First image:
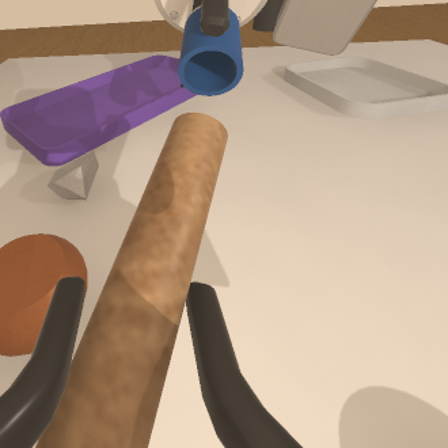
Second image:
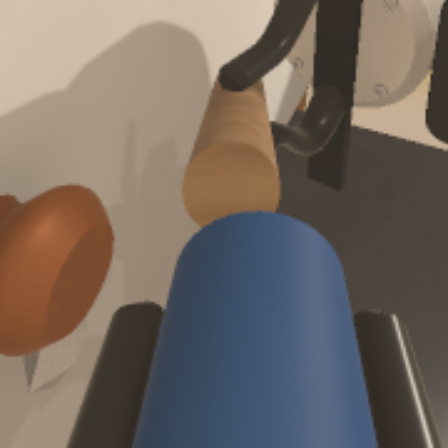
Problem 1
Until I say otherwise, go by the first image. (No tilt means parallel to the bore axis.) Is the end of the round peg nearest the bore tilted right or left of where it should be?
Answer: right

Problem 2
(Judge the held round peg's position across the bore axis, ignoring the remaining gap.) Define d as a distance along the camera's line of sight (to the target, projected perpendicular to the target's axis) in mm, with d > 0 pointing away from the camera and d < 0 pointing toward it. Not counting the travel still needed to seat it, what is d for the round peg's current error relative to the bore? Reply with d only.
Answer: 5

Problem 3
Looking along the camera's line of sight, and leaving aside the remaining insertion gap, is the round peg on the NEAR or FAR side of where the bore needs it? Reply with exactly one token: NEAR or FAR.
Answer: FAR

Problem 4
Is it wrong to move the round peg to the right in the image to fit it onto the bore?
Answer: No
